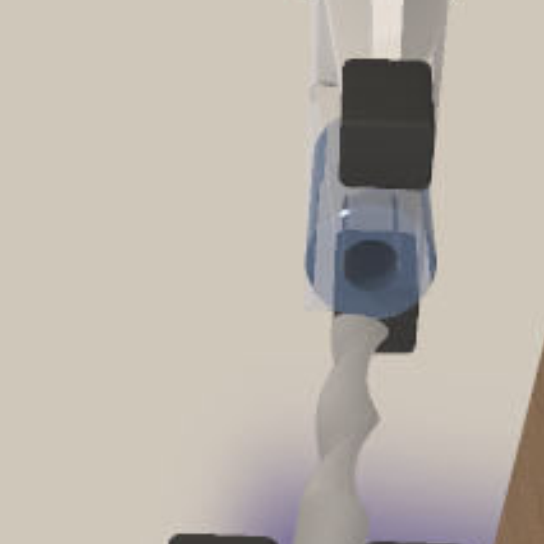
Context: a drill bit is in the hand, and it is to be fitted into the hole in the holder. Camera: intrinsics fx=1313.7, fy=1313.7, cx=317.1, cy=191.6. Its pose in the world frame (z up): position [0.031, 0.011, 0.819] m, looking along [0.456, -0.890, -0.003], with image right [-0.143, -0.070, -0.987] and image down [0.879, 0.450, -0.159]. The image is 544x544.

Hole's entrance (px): (370, 265)
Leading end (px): (360, 326)
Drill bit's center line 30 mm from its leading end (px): (339, 478)
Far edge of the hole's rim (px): (371, 290)
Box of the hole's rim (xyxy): [341, 239, 400, 290]
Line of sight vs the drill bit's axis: 33°
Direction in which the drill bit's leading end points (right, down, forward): [0.10, -0.45, 0.89]
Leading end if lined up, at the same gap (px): (371, 289)
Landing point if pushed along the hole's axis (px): (360, 301)
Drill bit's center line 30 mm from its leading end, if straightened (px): (360, 479)
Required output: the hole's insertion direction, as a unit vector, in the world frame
[0.00, -1.00, 0.04]
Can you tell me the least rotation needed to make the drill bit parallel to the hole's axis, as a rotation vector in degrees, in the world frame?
[-4, 0, 0]
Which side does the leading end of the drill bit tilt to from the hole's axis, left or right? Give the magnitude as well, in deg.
Right, 4°
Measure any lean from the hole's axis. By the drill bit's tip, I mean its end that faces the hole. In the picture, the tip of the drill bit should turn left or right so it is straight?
left
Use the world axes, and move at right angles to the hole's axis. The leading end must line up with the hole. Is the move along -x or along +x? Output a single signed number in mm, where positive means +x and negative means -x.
-5.5
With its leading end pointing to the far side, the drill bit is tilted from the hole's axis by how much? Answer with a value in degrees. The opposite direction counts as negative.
0
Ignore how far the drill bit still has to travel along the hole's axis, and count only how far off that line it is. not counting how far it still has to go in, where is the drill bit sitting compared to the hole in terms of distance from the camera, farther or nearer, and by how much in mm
farther, 5.4 mm
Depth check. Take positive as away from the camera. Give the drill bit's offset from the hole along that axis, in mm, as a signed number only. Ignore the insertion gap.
+5.4
